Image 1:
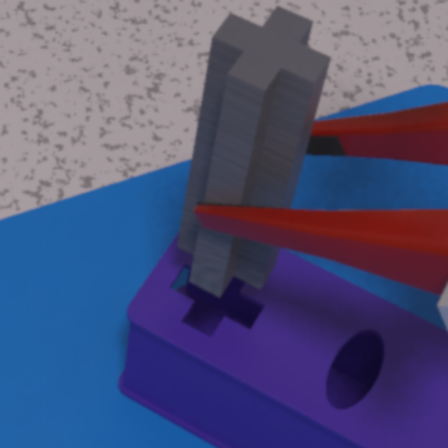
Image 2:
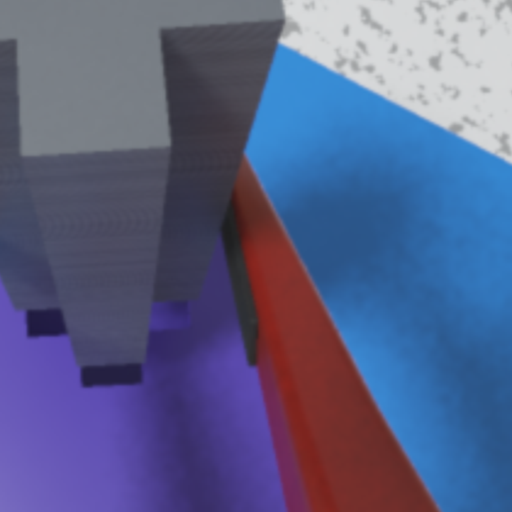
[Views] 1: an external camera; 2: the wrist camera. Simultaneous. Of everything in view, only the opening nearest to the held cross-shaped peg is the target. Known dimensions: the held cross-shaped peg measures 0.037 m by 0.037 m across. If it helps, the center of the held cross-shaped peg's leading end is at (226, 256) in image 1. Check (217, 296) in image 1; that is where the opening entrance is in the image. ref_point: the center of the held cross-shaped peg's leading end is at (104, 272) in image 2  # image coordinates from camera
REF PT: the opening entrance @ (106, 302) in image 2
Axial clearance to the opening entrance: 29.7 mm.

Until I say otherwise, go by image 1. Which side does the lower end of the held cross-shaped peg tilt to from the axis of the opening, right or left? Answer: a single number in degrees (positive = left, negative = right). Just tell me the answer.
0
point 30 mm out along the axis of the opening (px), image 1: (225, 255)
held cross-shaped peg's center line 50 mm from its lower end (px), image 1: (242, 180)
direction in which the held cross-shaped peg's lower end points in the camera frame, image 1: [-0.02, 0.67, 0.74]
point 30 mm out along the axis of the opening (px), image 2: (104, 271)
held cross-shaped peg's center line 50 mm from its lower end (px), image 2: (99, 198)
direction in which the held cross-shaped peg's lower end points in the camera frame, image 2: [0.07, 0.38, 0.92]
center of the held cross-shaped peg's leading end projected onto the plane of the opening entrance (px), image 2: (106, 303)
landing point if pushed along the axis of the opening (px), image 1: (217, 296)
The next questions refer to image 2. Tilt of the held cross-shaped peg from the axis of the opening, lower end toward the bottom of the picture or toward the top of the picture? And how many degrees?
0 degrees
